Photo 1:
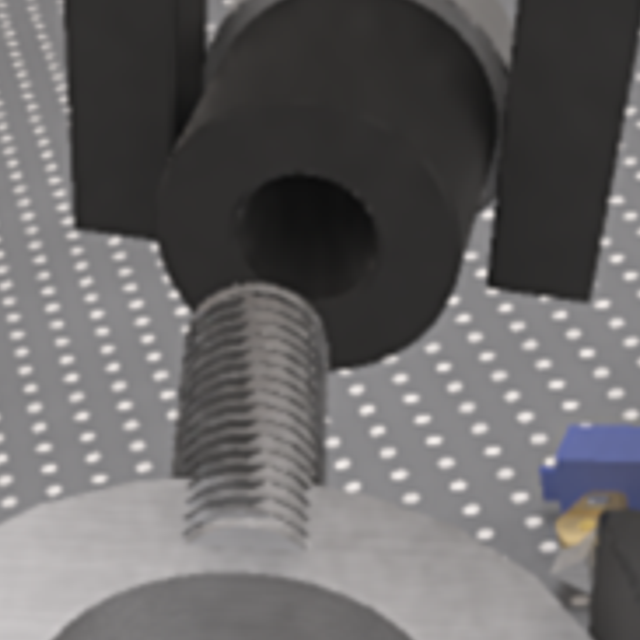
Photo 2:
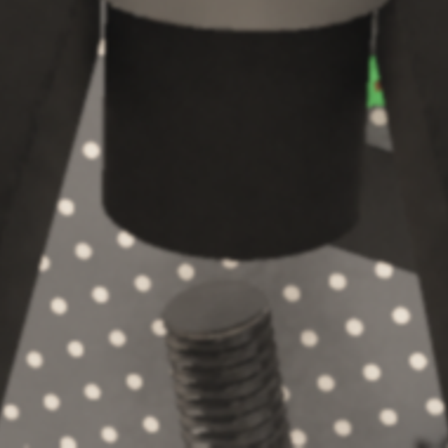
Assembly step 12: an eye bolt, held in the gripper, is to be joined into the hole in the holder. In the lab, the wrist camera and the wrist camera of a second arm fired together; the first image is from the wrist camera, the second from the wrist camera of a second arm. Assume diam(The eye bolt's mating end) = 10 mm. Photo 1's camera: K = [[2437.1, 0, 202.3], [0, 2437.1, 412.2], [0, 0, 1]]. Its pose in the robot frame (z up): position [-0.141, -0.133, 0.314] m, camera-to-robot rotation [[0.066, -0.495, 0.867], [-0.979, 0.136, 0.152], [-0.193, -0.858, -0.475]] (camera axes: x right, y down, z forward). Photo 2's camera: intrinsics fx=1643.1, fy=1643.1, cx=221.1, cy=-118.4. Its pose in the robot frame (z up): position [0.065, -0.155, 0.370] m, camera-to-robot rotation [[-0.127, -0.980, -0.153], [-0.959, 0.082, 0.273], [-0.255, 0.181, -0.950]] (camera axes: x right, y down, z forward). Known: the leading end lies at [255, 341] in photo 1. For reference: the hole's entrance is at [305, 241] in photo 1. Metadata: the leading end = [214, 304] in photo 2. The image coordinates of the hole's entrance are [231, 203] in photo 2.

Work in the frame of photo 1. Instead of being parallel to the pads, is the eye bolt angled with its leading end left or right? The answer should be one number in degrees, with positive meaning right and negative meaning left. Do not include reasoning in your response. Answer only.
0
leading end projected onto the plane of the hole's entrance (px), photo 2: [218, 193]
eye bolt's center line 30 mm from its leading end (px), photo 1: [241, 620]
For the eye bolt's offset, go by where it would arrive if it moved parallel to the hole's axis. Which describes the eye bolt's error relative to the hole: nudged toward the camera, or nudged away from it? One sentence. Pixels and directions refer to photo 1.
It's nudged away from the camera.
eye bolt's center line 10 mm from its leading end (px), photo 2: [231, 404]
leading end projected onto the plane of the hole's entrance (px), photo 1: [286, 264]
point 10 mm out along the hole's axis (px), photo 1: [276, 312]
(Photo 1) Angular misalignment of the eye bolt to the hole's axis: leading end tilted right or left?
left
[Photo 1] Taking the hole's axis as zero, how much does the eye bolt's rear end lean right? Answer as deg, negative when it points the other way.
10
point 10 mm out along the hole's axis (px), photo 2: [228, 309]
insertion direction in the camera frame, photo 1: [0.23, -0.54, 0.81]
